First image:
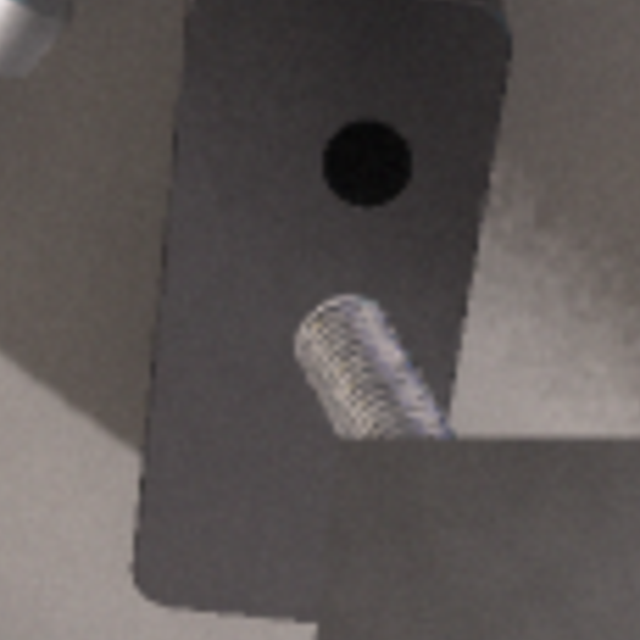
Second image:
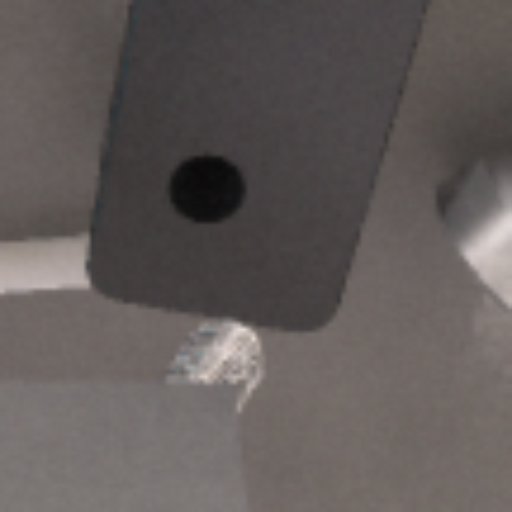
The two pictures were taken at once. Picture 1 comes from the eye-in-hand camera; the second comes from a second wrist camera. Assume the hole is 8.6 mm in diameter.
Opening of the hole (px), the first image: (367, 164)
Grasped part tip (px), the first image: (341, 336)
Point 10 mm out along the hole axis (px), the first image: (369, 202)
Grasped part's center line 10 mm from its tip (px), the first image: (379, 403)
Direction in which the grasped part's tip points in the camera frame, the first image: [-0.34, -0.62, 0.71]
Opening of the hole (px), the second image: (207, 189)
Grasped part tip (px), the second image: (227, 355)
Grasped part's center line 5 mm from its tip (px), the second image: (212, 376)
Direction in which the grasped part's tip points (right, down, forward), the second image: [0.34, -0.47, 0.81]
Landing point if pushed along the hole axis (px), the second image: (232, 176)
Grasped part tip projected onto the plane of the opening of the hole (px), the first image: (338, 182)
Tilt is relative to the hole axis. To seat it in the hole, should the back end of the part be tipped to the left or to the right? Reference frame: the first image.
left
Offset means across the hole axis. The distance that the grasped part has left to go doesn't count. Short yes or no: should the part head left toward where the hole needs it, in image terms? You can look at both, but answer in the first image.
No
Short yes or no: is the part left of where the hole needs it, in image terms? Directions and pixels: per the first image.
Yes
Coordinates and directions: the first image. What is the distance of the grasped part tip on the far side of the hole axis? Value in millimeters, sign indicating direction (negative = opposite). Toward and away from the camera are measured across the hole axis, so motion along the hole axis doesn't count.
1.7
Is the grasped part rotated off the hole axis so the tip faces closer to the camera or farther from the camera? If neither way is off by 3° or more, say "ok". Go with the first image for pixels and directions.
Closer
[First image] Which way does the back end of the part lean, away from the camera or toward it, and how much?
Away from the camera, 9.2 degrees.
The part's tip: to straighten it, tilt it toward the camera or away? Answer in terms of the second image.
Toward, by 9.2°.
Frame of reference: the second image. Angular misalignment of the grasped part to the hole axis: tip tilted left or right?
Right
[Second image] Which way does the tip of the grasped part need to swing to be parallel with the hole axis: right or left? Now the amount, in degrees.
15.8° left
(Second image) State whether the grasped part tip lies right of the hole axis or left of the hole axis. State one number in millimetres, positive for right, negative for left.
2.8
